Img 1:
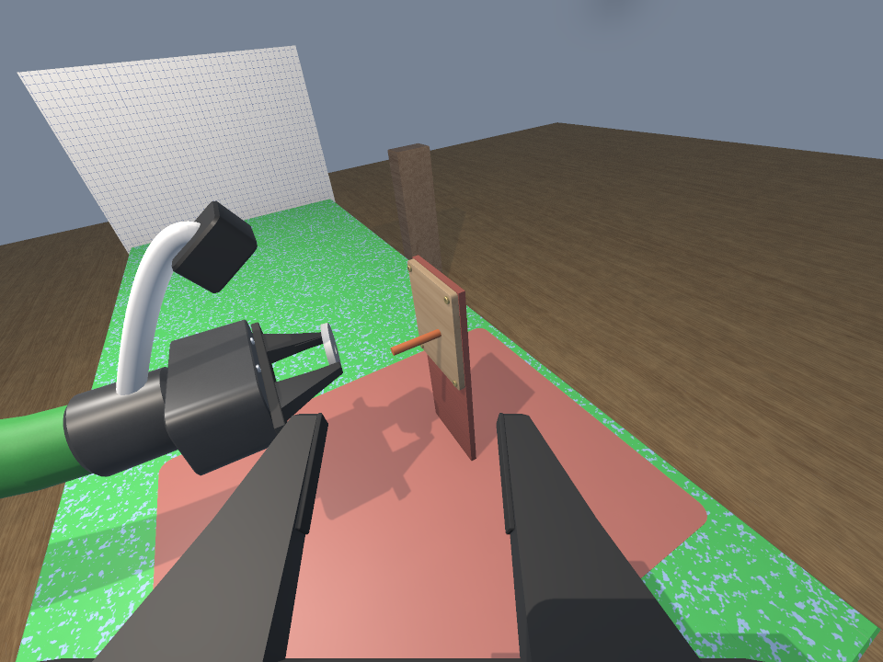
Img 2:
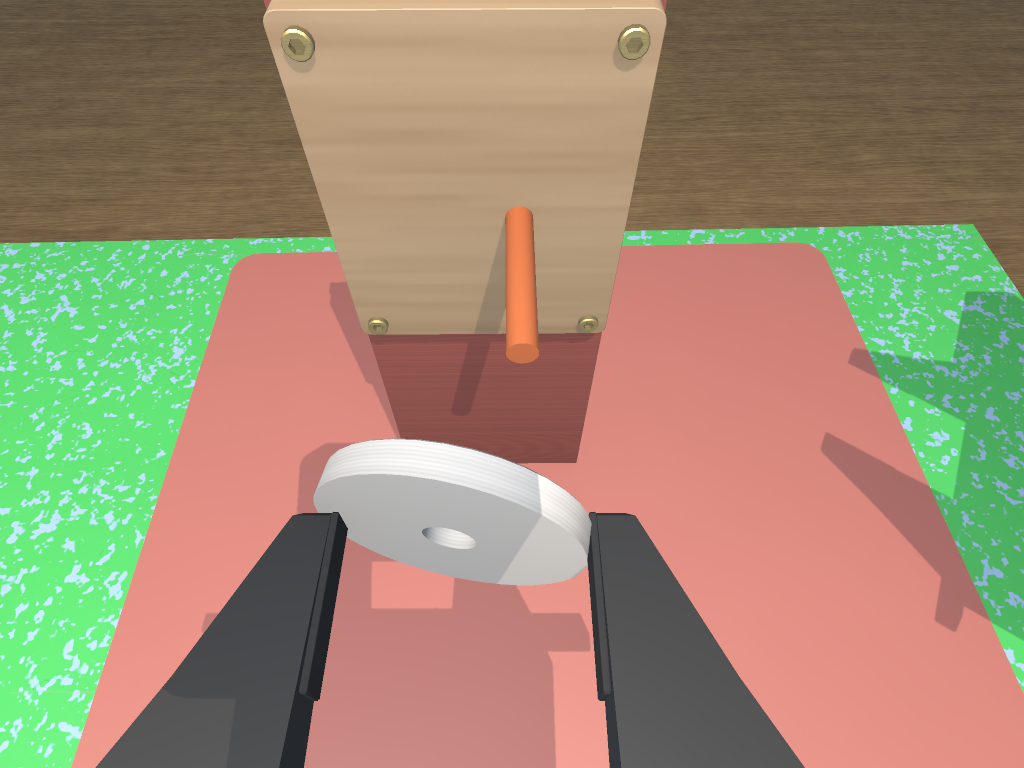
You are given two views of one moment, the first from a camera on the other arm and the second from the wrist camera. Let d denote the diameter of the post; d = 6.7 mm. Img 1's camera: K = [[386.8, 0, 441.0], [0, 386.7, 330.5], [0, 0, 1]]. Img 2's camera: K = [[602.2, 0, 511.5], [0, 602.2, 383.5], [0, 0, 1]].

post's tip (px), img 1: [392, 351]
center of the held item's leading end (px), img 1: [335, 348]
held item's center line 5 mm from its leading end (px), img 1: [328, 350]
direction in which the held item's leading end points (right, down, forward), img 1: [0.95, -0.25, 0.18]
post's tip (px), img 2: [522, 353]
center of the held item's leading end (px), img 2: [457, 505]
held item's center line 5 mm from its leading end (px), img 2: [449, 538]
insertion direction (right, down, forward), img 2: [-0.01, -0.83, 0.56]
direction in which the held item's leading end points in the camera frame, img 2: [0.19, -0.82, 0.55]
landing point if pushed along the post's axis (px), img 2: [466, 307]
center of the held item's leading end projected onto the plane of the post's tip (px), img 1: [383, 330]
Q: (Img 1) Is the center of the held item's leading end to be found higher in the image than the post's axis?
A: yes
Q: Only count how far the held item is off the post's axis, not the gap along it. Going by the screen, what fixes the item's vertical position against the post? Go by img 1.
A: Bring it lower
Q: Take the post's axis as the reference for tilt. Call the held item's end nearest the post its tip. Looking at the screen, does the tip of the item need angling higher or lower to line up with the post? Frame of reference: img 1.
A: Higher
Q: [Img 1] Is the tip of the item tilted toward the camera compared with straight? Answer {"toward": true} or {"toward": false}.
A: {"toward": true}
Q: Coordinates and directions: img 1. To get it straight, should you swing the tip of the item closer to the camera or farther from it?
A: farther
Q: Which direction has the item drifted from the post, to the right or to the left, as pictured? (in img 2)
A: It has drifted to the left.
